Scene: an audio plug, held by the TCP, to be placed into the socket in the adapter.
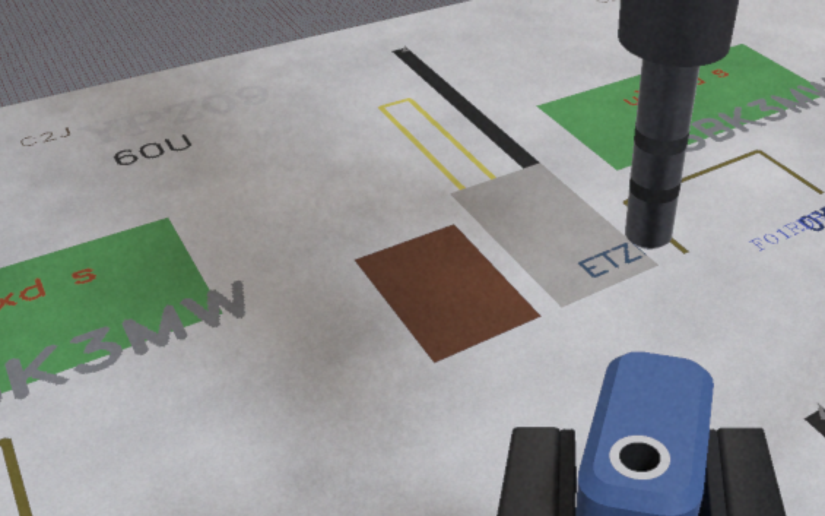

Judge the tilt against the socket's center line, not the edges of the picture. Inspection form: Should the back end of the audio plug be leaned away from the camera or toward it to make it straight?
The back end should be leaned 7° away from the camera.

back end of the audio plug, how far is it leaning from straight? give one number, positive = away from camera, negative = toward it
-7°

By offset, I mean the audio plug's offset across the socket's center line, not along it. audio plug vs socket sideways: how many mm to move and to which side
1.6 mm, right

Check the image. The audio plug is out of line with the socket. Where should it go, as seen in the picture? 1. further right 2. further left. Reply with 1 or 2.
1

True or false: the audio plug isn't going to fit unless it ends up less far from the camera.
False

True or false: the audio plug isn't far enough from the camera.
True
